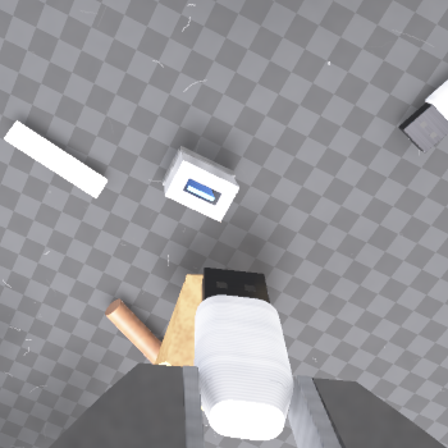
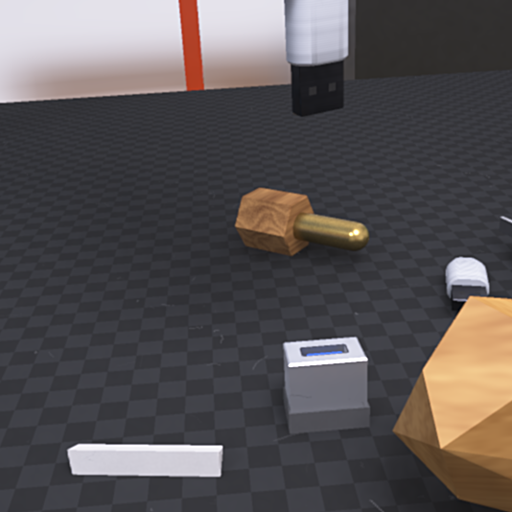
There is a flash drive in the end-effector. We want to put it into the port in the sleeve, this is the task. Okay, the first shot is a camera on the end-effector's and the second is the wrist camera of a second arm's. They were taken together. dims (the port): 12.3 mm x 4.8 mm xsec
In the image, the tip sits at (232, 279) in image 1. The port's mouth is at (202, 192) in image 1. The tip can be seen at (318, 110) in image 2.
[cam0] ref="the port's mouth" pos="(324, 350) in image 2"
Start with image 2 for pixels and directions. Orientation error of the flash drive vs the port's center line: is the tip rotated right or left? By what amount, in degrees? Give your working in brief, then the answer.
Tip at (318, 110)
20 mm back along its center line: (316, 23)
If it were straight, that would be at (316, 22)
The difference has a component of 0.4 px right
At about 4.39 px/mm, that's 0.4 / 4.39 = 0.1 mm
Its rear end leans asin(0.1 / 20) = 0° that way
Final answer: 0°

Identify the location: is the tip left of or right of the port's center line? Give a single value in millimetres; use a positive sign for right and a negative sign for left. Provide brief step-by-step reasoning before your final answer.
Tip at (318, 110), port at (324, 350)
Gap along the axis ≈ 64.1 mm
Pushed straight in, it lands at (323, 348)
Its miss has a component of 0.8 px left
Scale that way ≈ 3.66 px/mm
Offset = 0.8 / 3.66 = 0.2 mm
Final answer: -0.2

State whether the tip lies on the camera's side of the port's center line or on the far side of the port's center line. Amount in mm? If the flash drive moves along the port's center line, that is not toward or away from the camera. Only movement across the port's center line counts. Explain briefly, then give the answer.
Image 2: tip at (318, 110), port at (324, 350)
Image 1: tip at (232, 279), port at (202, 192)
Let g be the gap along the axis, d the offset away from image 2's camera, and s the offset to the right in image 2
s ≈ -0.2 mm
In image 2 it looks 57.6 mm out along the axis: 0.89 g + 0.46 d = 57.6
In image 1 it looks 0.7 mm across the axis (right is positive): 0.79 d + 0.61 s = 0.7
Solving: g = 64.2 mm, d = 1.0 mm
Final answer: Far side, 1.0 mm

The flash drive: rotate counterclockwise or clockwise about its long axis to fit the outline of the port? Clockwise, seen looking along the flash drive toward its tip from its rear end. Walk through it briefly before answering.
Across its tip, its midline runs from (296, 115) to (339, 106)
Matched to the port, that would run from (293, 112) to (342, 108)
So it's rolled about 22° counterclockwise
Final answer: Clockwise

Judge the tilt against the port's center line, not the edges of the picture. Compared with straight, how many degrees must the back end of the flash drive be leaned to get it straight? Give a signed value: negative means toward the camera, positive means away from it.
+9°

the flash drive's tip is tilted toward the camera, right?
no
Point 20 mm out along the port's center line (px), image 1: (208, 211)
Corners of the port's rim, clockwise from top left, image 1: (189, 177), (222, 193), (215, 205), (182, 190)
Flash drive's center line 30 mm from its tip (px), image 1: (244, 400)
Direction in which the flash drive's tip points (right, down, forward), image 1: [0.10, -0.38, 0.92]
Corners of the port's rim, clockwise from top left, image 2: (300, 348), (344, 344), (347, 352), (302, 356)
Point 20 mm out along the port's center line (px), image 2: (322, 282)
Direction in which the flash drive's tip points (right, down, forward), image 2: [0.07, 0.86, 0.50]
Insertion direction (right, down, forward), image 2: [0.06, 0.93, 0.36]
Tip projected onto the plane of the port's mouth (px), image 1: (203, 189)

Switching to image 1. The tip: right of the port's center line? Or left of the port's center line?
Right

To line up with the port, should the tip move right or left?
Left

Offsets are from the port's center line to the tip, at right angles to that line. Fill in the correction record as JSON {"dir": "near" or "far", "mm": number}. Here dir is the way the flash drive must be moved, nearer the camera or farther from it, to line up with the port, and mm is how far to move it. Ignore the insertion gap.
{"dir": "far", "mm": 0.8}

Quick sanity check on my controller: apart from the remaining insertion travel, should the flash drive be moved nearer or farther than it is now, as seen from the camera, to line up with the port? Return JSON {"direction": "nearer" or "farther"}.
{"direction": "farther"}

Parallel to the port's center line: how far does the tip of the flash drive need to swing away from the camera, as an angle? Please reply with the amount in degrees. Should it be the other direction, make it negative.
6

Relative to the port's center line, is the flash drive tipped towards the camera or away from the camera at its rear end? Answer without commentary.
Away
